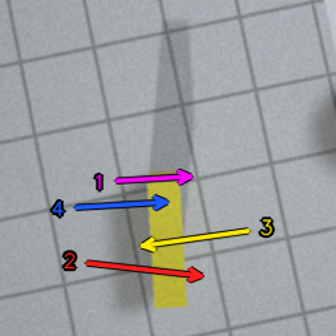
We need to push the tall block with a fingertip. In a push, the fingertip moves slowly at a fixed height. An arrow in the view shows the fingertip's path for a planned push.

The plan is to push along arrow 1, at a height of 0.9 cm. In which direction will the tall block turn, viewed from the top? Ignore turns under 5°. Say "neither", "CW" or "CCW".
CW
